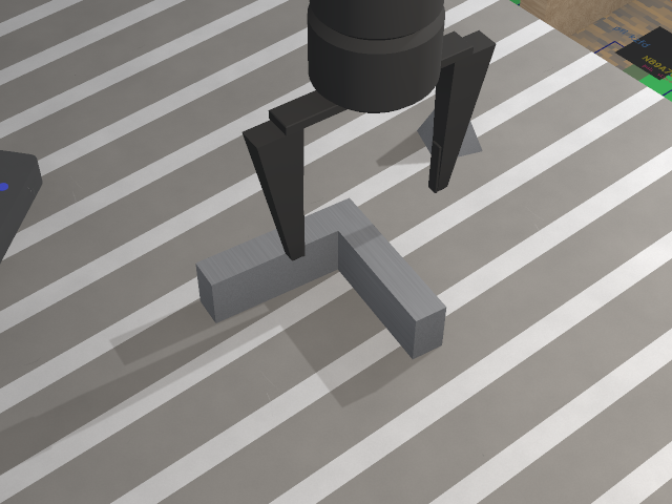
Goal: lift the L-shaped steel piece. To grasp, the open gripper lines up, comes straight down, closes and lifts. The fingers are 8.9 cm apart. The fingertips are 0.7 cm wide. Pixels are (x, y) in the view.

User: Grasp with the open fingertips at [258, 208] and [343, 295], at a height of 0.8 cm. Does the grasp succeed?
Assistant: Yes.
